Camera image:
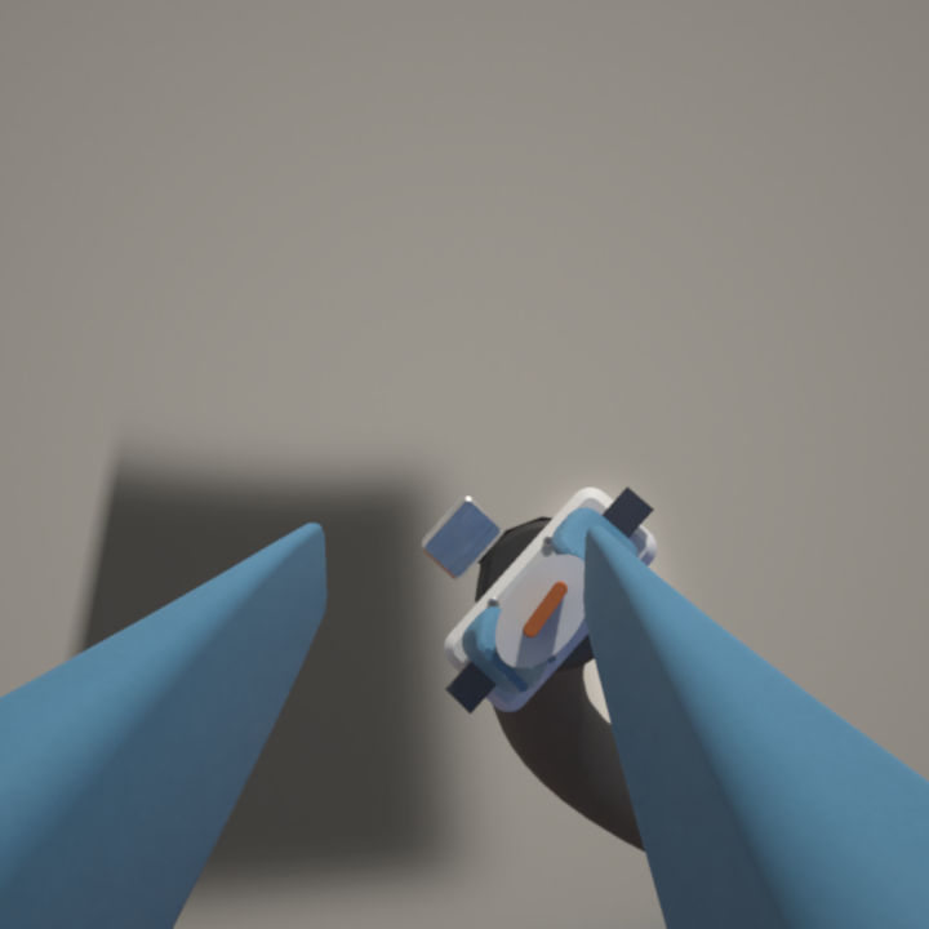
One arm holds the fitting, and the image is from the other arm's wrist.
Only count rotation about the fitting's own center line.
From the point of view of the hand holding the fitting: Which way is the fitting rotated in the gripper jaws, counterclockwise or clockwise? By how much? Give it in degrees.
clockwise, 6 deg
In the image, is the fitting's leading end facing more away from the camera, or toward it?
toward
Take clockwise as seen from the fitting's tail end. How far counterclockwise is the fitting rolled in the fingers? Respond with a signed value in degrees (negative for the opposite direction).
-6
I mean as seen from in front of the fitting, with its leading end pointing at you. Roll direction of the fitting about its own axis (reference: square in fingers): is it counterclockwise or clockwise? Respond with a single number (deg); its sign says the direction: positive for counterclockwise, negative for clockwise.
6
